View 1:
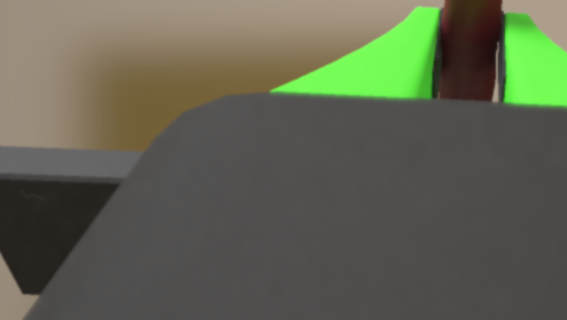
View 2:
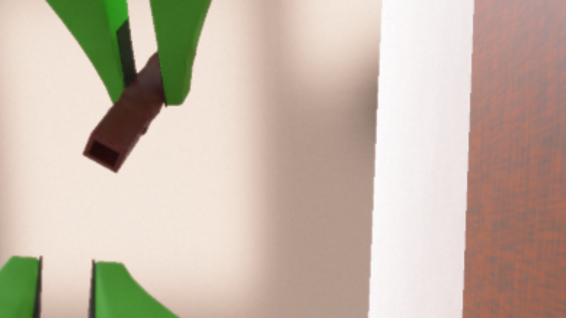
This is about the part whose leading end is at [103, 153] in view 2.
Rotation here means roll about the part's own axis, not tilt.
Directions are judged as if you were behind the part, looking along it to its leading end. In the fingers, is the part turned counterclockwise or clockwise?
Counterclockwise

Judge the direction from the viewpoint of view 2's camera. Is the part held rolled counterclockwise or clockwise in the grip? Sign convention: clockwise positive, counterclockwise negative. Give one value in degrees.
32

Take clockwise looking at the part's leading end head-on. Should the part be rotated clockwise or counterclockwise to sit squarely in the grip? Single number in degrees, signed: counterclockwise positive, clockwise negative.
32
